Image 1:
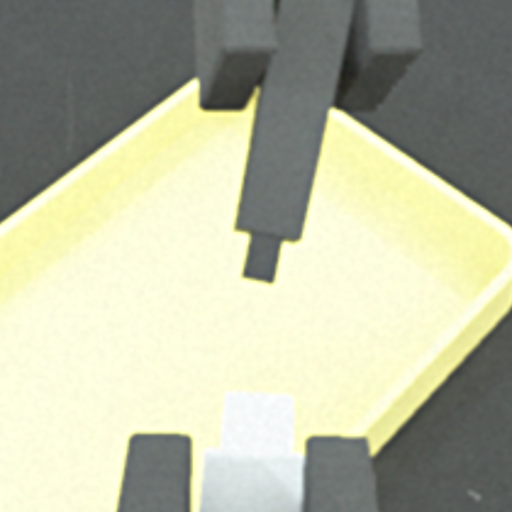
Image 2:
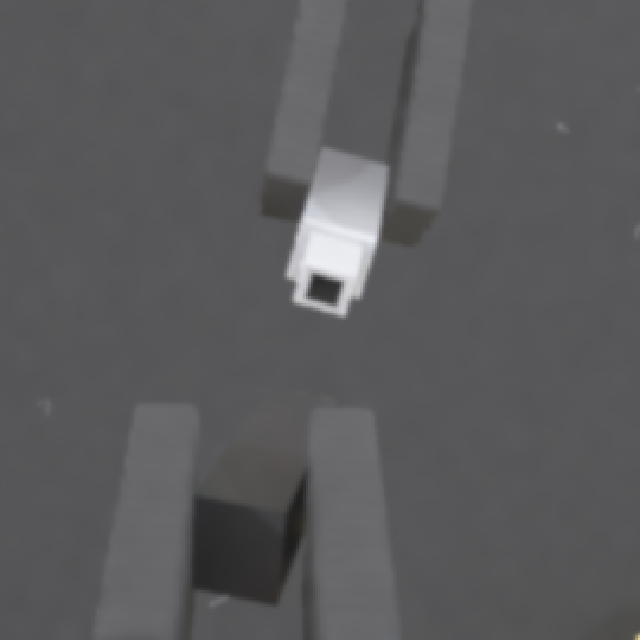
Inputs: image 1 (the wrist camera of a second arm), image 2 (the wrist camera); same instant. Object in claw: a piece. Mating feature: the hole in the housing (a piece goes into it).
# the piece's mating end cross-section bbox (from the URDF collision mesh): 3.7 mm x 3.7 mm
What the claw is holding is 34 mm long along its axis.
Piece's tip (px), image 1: (257, 281)
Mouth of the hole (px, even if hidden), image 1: (260, 403)
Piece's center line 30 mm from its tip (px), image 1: (308, 26)
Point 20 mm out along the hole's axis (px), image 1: (274, 224)
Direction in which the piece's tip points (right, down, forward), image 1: [-0.19, 0.94, -0.29]
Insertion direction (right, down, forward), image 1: [-0.06, 0.80, -0.60]
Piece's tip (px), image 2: (310, 408)
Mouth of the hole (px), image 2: (324, 289)
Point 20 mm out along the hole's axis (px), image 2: (299, 403)
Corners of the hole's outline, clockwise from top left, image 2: (312, 272), (344, 281), (336, 307), (304, 298)
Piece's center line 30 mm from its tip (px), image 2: (246, 528)
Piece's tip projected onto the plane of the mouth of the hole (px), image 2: (328, 322)
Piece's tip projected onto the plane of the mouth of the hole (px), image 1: (246, 417)
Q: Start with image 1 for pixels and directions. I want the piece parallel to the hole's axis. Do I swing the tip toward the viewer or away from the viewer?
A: Toward
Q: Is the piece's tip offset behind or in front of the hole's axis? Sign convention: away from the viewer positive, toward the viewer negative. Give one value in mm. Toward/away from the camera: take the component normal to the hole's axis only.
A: 5
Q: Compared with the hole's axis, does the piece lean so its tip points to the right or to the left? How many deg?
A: Left, 7°
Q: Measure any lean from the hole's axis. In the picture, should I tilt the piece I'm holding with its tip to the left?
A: No
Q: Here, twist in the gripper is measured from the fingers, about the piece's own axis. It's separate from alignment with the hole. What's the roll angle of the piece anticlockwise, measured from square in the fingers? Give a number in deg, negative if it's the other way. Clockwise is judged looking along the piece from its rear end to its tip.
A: -4
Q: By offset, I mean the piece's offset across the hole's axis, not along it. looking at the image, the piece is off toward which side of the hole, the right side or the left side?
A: the left side
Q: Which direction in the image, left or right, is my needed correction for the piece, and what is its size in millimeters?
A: Right, 1 mm
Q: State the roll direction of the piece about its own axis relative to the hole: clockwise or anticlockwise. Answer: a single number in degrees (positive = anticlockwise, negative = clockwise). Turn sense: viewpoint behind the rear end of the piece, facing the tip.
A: 11
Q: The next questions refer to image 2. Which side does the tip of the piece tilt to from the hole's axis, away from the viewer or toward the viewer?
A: Away
